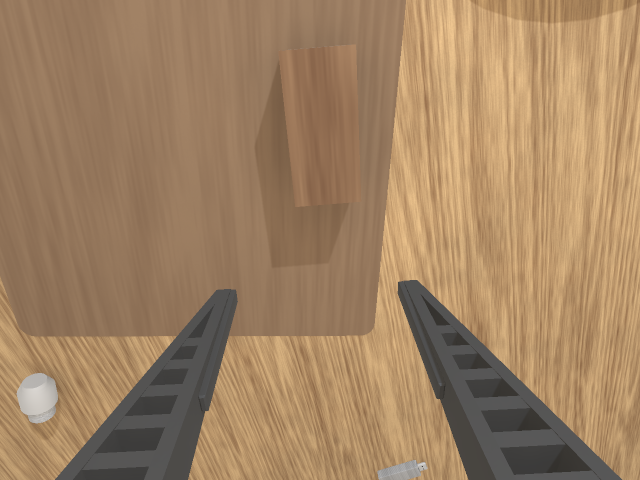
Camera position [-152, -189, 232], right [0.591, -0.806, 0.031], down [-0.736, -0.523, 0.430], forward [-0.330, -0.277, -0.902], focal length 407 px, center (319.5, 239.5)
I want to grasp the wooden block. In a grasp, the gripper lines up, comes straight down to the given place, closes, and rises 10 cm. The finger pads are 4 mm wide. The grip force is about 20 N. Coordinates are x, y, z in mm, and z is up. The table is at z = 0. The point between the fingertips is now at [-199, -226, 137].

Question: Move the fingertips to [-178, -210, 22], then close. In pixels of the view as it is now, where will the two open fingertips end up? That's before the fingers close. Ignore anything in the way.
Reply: [266, 123] and [354, 119]

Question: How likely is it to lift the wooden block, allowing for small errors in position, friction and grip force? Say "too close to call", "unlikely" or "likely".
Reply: too close to call
